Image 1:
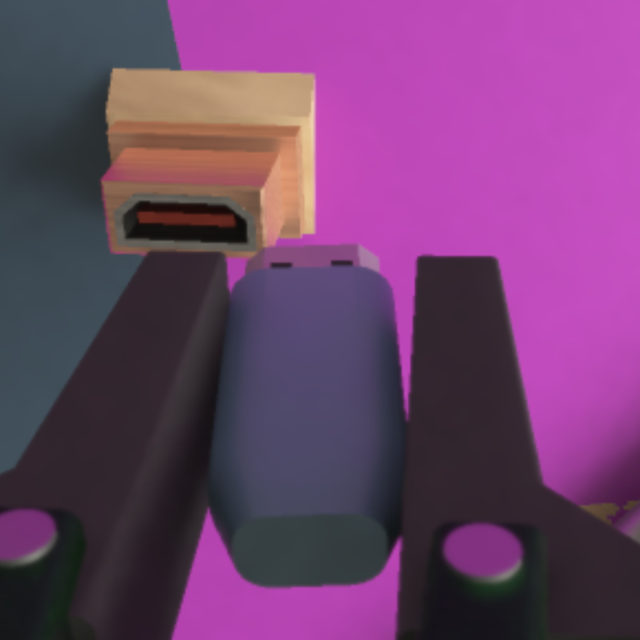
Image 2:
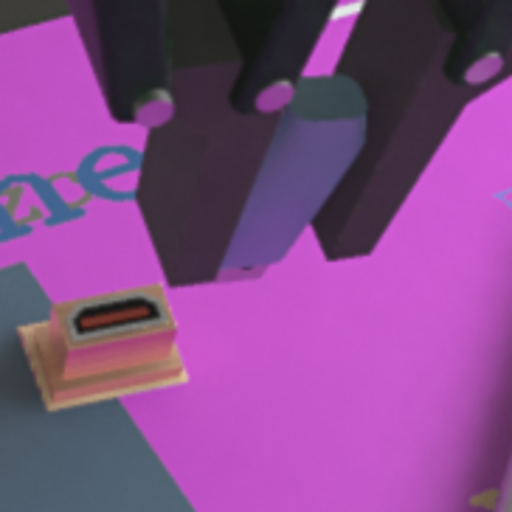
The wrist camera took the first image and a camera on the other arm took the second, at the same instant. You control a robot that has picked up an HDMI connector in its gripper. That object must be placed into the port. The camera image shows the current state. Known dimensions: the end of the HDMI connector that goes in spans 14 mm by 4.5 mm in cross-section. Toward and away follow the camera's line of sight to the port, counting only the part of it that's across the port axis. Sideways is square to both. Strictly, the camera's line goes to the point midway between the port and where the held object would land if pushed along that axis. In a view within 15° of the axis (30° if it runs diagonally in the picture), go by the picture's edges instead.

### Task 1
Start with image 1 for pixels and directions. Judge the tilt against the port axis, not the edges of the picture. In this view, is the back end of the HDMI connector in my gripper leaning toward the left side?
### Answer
No

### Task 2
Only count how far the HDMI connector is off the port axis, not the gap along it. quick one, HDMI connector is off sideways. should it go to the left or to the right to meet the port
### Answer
to the left
